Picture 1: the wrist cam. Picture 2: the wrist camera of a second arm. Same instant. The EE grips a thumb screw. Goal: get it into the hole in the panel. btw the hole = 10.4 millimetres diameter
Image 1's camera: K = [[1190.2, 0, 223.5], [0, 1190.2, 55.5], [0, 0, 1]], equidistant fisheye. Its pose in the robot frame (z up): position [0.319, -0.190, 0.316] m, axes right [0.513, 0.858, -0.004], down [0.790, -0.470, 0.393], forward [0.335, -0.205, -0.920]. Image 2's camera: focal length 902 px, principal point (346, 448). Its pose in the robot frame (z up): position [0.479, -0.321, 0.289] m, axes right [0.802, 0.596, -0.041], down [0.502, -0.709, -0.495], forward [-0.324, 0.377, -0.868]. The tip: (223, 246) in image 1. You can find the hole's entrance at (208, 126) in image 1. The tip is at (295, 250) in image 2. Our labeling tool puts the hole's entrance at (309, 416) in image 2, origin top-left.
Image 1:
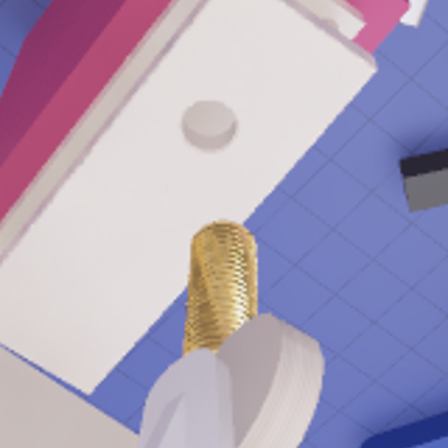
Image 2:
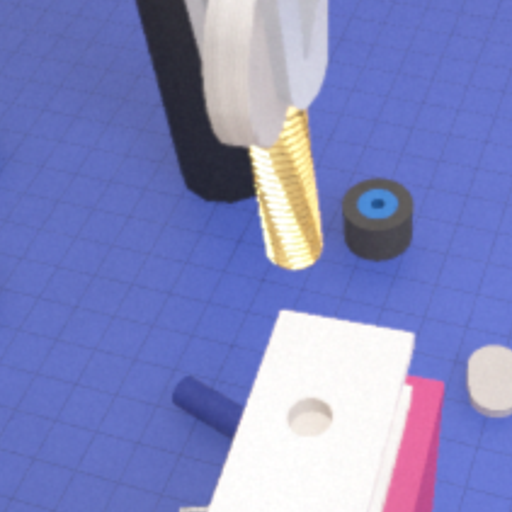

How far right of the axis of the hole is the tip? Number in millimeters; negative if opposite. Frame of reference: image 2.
1.8
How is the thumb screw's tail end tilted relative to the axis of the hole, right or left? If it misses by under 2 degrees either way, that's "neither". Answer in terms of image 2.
neither
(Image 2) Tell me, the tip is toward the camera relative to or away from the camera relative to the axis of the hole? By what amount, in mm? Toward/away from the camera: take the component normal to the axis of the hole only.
Away, 4.9 mm
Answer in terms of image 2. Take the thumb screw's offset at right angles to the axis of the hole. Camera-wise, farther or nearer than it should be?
Farther
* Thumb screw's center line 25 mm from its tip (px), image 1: (220, 346)
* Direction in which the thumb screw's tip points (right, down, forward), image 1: [0.01, -0.38, 0.92]
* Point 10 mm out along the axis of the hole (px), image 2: (305, 391)
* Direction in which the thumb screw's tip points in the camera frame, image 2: [0.05, 0.50, 0.86]
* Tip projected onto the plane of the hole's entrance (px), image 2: (314, 396)
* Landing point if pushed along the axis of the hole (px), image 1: (224, 106)
